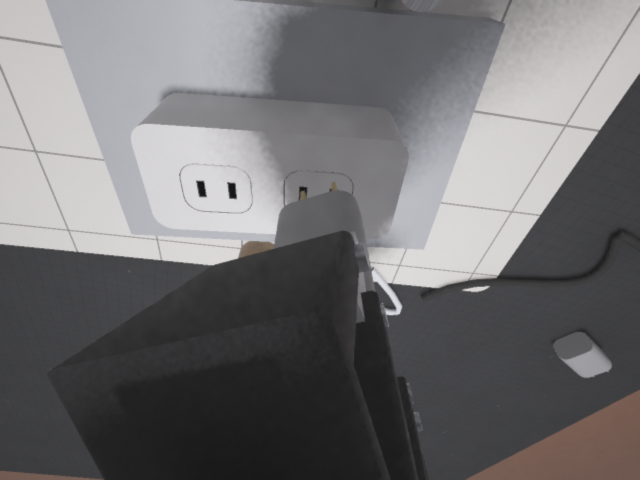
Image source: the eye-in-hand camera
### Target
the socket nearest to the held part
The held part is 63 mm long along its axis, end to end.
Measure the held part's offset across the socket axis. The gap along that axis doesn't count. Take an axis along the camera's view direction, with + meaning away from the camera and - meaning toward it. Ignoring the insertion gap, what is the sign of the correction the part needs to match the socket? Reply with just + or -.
+
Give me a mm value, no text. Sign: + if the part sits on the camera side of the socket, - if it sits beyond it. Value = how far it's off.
5.6
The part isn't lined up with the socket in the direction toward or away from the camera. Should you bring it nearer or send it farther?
Farther
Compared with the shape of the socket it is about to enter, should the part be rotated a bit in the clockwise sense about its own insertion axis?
Yes
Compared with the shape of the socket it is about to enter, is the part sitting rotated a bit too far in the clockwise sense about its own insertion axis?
No
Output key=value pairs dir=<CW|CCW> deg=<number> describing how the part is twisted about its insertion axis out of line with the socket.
dir=CCW deg=22
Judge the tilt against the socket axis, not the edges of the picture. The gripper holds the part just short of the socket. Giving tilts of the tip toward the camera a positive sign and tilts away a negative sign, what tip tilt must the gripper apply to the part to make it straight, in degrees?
+2°
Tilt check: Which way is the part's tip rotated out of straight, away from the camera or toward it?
The tip is rotated 2° away from the camera.
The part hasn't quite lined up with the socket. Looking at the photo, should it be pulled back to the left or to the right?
It should be pulled back to the left.
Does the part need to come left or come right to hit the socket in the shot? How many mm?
Left, 0.9 mm
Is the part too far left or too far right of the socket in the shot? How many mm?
Right, 0.9 mm
